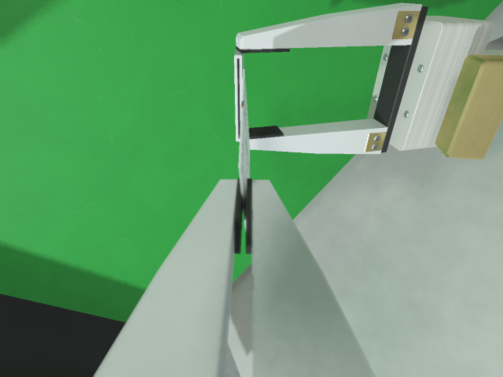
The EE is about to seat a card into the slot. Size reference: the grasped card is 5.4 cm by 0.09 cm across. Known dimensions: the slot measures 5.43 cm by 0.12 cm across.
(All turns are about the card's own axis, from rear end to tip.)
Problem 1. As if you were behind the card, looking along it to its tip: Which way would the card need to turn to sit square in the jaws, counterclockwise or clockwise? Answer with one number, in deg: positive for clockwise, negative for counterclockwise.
+3.6
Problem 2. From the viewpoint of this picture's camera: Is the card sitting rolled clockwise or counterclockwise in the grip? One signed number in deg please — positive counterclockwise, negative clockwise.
+3.6
